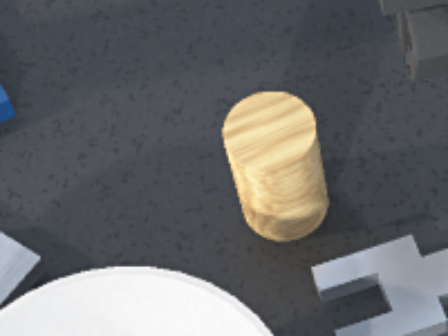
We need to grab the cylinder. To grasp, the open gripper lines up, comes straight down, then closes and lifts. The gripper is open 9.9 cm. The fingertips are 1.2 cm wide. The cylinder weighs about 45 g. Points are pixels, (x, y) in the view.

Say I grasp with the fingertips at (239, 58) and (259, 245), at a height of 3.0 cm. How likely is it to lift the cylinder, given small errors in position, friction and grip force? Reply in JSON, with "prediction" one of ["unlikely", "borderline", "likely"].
{"prediction": "borderline"}
